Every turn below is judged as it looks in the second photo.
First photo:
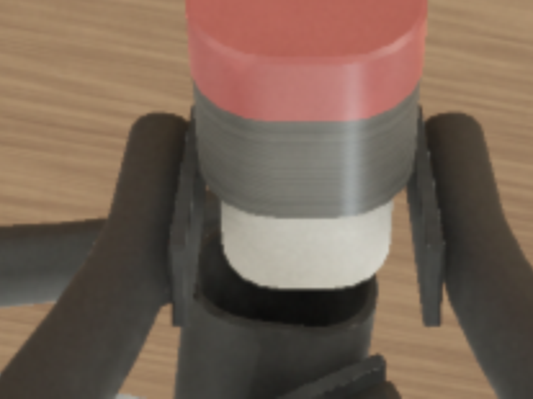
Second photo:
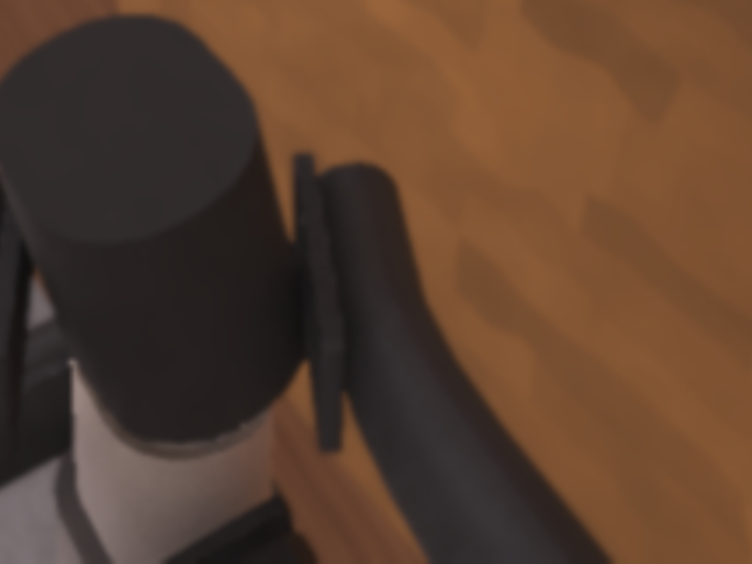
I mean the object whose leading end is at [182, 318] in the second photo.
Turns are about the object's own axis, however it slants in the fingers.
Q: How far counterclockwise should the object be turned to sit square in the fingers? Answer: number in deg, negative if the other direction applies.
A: -29
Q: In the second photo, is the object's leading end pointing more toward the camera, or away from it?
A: Away
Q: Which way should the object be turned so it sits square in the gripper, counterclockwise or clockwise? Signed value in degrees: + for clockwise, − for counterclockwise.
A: 29
